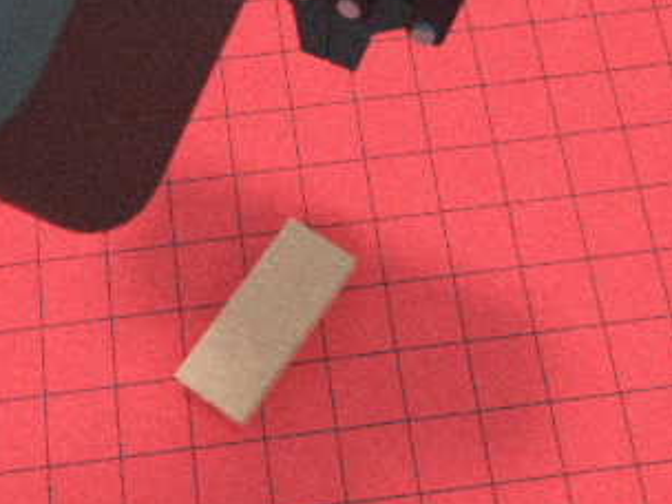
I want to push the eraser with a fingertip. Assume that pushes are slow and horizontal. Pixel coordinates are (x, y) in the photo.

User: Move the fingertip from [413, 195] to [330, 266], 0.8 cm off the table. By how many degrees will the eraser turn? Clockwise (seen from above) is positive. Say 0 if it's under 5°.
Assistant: 0
